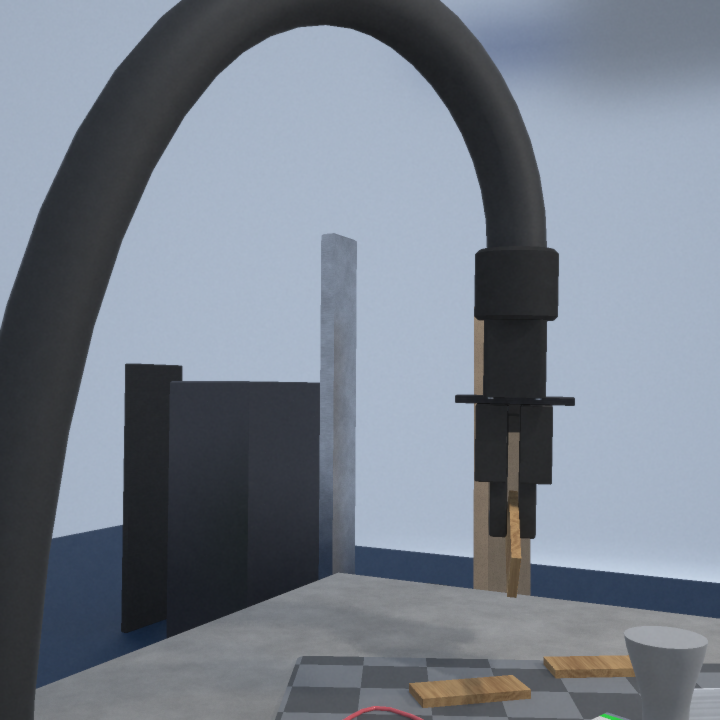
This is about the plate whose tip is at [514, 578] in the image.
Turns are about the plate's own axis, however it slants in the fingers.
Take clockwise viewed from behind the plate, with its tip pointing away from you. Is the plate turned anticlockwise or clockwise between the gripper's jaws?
anticlockwise
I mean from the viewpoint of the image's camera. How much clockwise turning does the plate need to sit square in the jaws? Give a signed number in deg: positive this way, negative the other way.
-5
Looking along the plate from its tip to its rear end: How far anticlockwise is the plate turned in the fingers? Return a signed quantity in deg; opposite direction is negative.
-5
